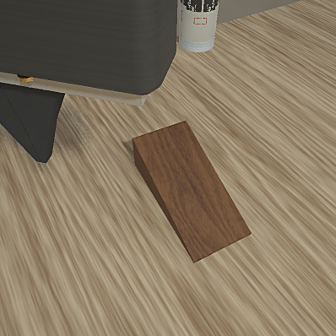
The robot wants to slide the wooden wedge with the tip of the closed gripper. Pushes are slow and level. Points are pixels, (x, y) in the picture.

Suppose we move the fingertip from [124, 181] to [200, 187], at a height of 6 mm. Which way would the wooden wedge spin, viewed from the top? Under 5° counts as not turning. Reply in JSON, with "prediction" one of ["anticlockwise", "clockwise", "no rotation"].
{"prediction": "anticlockwise"}
